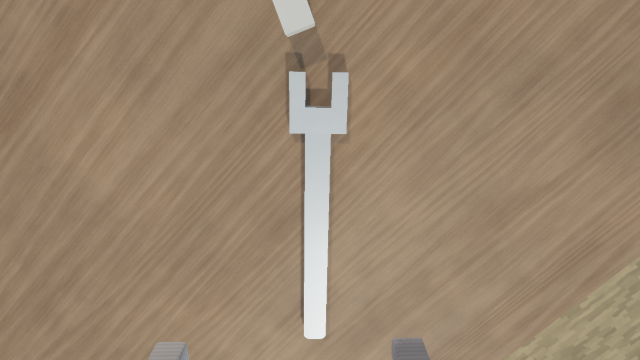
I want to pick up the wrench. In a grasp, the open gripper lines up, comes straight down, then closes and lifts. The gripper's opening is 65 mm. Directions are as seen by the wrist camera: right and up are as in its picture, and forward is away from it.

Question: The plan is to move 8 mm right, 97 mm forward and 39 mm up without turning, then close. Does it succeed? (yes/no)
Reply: yes

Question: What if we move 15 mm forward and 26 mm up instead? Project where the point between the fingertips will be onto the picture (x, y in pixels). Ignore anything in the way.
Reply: (292, 258)

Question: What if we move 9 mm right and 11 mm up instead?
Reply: (316, 313)

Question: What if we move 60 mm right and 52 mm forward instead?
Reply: (429, 297)

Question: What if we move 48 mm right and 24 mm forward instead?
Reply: (420, 319)

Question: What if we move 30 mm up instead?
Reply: (290, 254)

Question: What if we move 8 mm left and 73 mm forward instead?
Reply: (285, 285)

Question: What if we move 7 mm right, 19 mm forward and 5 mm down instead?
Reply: (313, 337)
